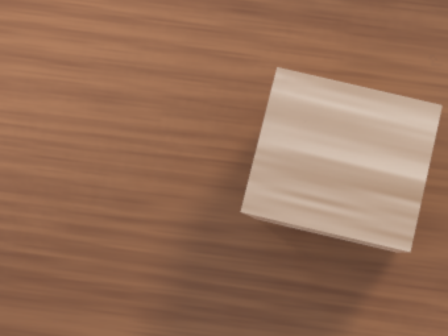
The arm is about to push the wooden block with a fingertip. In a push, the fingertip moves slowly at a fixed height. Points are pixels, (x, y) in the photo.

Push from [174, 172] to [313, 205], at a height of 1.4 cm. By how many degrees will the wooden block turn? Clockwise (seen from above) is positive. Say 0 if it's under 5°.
-28
